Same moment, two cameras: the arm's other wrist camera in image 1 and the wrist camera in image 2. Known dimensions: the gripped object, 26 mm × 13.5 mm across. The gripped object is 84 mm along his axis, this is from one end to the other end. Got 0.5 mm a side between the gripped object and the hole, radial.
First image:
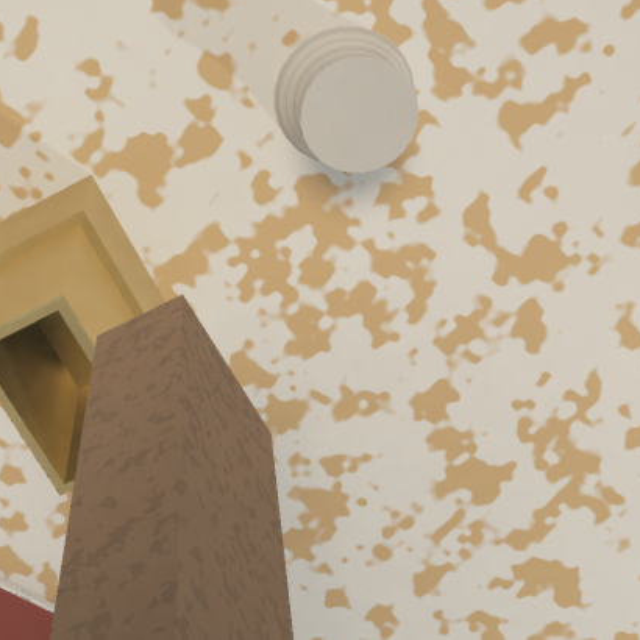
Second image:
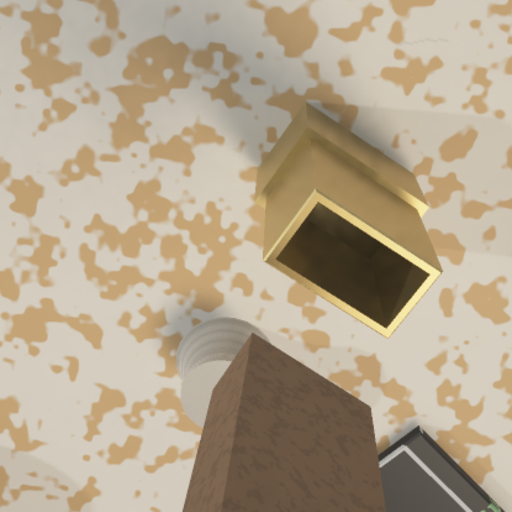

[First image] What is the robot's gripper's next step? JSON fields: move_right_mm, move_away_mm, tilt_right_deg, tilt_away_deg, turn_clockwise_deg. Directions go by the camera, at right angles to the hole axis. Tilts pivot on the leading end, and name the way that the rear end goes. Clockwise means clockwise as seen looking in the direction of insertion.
{"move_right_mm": -18.4, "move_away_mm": 12.7, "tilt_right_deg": 1, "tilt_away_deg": -7, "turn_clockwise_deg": 1}
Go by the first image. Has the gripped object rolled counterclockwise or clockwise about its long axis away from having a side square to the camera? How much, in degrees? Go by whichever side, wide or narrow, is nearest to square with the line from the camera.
counterclockwise, 30 deg
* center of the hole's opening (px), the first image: [61, 399]
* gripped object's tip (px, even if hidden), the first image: [185, 380]
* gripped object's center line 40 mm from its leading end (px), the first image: [183, 586]
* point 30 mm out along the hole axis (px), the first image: [41, 505]
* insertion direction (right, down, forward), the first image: [-0.01, -0.31, 0.95]
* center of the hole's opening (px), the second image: [353, 266]
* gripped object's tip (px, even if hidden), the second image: [291, 395]
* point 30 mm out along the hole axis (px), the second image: [367, 344]
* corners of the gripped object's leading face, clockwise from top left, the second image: [254, 338], [361, 405], [327, 450], [222, 384]
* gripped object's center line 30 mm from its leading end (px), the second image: [287, 485]
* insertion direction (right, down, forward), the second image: [0.01, -0.32, 0.95]
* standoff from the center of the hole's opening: 15.8 mm
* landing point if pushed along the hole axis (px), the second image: [291, 351]
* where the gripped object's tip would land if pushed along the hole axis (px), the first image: [183, 335]
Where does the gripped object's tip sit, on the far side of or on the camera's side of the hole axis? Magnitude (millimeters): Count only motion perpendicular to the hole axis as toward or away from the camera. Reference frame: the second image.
far side, 17.5 mm
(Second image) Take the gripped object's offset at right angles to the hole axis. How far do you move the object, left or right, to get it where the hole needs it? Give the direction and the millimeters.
13.9 mm right
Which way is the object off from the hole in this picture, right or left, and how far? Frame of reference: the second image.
Left, 13.9 mm
